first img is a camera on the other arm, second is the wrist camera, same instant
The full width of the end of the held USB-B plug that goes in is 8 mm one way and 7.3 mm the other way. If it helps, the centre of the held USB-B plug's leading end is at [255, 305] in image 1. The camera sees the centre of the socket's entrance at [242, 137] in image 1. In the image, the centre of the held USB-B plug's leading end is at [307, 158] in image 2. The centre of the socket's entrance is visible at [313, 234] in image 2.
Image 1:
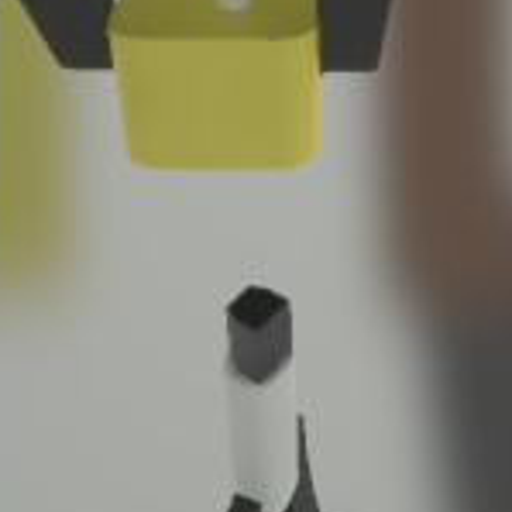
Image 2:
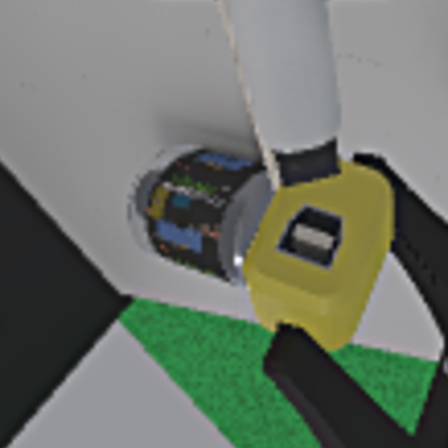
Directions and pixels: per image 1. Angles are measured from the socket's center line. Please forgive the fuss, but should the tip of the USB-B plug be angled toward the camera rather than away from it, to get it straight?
No
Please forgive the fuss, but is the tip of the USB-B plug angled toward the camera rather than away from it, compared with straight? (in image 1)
Yes
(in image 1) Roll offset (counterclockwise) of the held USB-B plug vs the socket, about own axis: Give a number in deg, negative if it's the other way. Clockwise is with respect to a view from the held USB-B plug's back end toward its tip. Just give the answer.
+35
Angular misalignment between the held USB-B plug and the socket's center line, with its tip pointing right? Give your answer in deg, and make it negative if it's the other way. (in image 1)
0
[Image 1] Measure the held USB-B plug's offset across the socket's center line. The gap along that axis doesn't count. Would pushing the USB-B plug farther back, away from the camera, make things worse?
No
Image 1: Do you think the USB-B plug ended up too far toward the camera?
Yes
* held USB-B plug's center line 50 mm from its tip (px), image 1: [267, 497]
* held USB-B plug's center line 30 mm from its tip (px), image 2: [285, 43]
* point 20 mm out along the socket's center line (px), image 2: [306, 183]
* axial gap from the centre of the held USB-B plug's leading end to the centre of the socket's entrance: 30.9 mm
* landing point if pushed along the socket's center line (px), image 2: [318, 241]
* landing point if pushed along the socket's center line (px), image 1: [246, 142]
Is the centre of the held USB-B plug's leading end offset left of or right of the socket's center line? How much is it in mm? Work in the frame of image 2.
right, 0.7 mm
